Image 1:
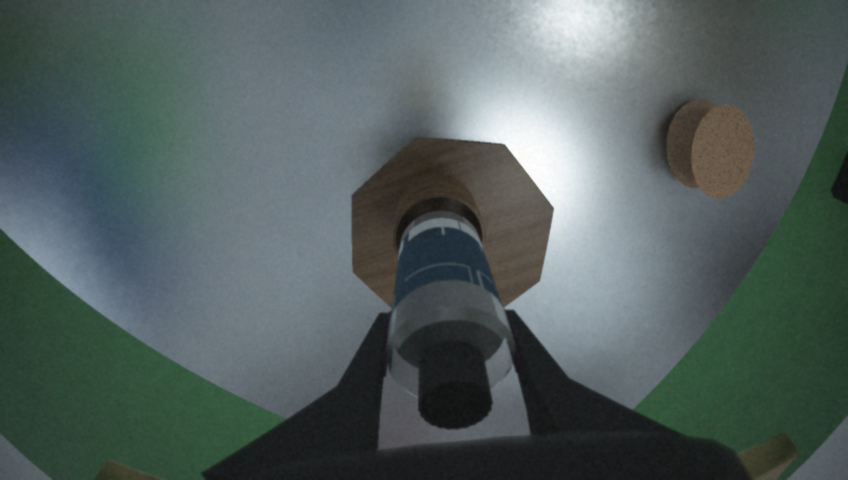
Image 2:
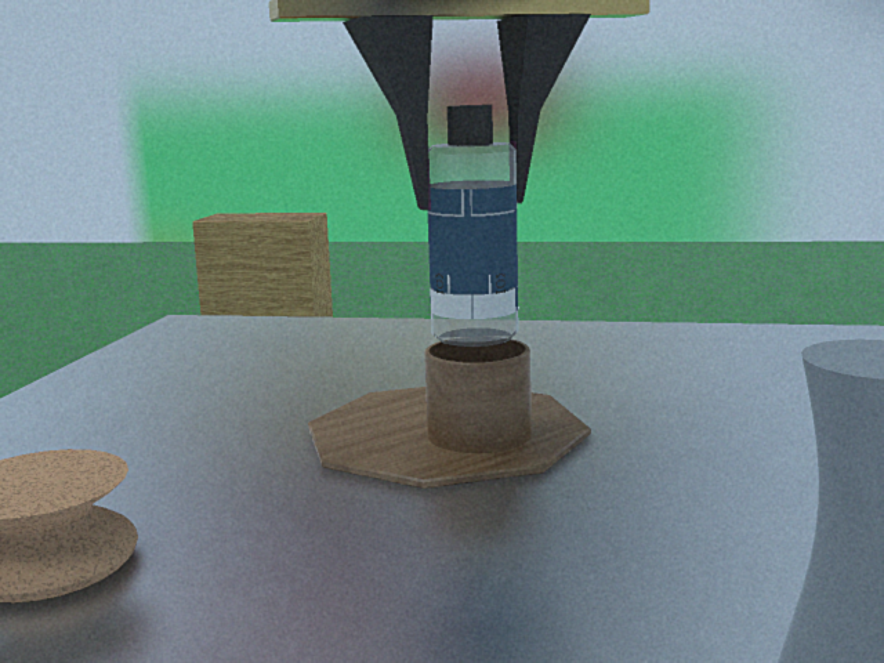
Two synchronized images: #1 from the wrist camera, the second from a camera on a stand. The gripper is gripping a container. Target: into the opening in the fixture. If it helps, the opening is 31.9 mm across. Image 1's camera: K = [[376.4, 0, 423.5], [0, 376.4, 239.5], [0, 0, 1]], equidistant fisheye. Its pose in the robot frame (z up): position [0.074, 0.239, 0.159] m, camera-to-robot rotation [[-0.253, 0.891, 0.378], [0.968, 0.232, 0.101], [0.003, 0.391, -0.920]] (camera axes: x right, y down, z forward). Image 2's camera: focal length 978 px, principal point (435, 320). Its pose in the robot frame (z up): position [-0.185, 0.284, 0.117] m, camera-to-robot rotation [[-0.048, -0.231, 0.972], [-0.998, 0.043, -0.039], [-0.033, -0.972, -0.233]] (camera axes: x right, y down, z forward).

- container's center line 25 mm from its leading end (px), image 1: (443, 281)
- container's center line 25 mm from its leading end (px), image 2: (473, 261)
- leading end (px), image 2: (475, 336)
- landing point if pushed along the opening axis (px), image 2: (475, 348)
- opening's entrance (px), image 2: (477, 349)
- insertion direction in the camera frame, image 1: [0.00, -0.39, 0.92]
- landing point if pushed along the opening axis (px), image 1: (439, 242)
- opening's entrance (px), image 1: (439, 238)
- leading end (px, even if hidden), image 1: (440, 246)
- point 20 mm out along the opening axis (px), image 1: (441, 263)
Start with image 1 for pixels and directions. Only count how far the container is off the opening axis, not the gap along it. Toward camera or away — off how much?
1.5 mm away from the camera.
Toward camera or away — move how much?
1.5 mm toward the camera.
